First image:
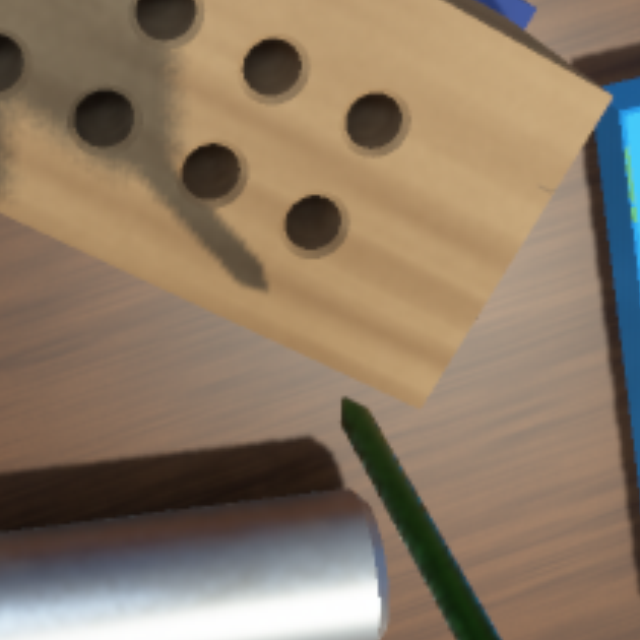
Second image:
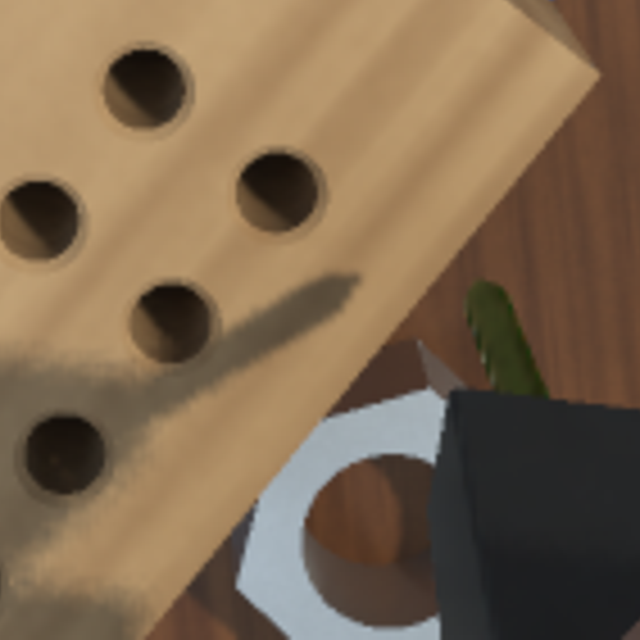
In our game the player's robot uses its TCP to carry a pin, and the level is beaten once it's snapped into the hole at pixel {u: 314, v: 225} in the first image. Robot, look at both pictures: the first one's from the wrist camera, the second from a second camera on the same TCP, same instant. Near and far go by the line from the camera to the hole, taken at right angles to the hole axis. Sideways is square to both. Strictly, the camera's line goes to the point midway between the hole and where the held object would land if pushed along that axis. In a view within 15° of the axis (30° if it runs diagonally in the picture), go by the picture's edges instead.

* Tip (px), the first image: (344, 398)
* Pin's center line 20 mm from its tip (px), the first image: (414, 524)
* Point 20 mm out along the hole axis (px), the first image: (376, 320)
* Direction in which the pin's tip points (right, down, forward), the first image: [-0.22, -0.28, 0.93]
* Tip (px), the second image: (477, 281)
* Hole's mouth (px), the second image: (277, 195)
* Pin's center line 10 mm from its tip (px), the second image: (502, 345)
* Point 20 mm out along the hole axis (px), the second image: (297, 311)
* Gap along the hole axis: 11.1 mm
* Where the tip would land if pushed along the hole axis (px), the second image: (454, 219)
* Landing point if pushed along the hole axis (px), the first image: (312, 341)

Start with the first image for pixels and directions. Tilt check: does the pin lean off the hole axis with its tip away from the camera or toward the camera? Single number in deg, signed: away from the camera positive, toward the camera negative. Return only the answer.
0

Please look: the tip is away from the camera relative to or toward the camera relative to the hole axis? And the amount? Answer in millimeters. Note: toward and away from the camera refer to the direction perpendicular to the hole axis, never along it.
9.2 mm away
